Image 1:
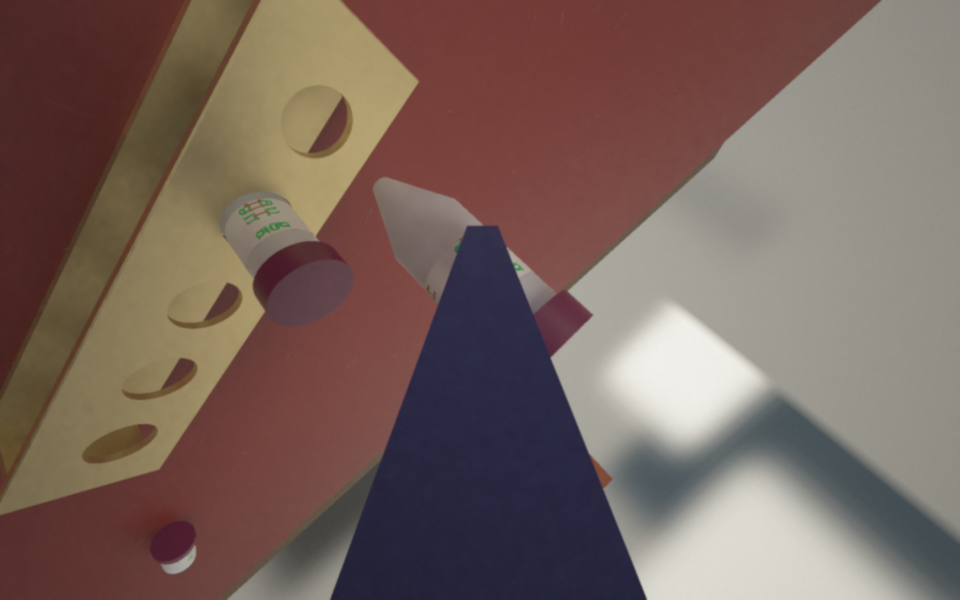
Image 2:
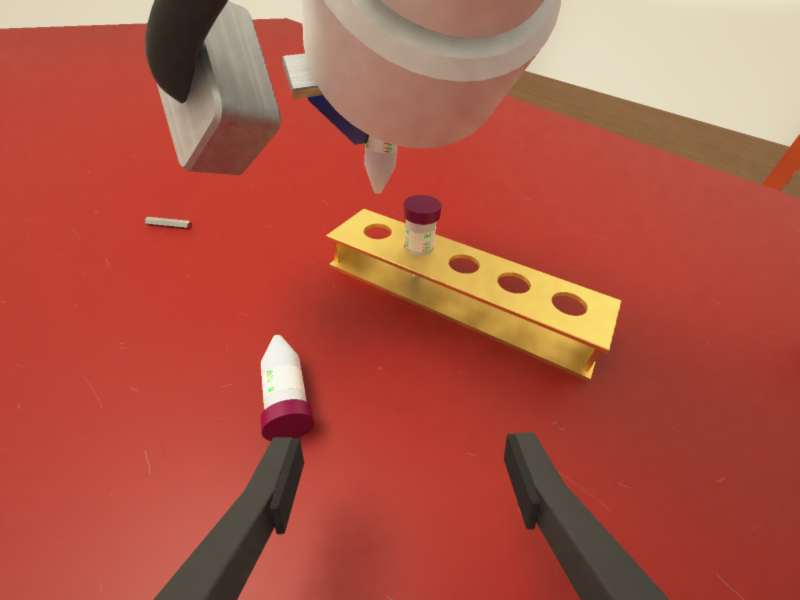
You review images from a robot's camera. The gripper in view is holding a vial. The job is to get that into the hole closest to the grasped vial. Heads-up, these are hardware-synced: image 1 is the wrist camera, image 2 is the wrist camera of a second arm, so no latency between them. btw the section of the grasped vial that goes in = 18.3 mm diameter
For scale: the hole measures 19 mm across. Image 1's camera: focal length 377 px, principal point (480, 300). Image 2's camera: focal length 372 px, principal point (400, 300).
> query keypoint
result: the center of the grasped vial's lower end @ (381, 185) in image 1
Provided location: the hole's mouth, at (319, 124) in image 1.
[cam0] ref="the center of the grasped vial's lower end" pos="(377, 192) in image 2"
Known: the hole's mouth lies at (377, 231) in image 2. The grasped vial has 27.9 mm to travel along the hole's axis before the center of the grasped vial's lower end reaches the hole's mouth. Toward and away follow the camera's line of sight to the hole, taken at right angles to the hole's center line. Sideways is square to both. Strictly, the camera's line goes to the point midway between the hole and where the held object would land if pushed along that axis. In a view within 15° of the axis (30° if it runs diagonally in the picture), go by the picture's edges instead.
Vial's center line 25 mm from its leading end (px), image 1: (454, 258)
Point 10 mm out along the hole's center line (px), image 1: (339, 144)
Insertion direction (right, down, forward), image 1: [-0.65, -0.67, 0.35]
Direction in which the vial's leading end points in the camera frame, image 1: [-0.69, -0.69, 0.24]
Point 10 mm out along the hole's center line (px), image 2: (377, 218)
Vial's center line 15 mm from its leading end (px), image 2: (379, 167)
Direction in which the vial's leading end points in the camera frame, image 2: [-0.12, 0.78, 0.61]
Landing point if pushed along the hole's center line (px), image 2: (377, 231)
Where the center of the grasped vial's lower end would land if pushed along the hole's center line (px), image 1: (319, 124)
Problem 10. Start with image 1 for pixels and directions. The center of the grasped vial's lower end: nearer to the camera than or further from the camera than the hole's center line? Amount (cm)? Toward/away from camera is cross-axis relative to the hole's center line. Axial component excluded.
0.01 cm further
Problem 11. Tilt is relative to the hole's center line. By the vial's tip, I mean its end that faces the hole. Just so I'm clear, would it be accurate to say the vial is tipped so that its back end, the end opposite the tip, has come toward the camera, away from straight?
No
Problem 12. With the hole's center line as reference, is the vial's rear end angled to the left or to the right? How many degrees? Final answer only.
0.5° right
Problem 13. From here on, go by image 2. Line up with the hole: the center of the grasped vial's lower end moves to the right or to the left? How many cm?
0.00 cm
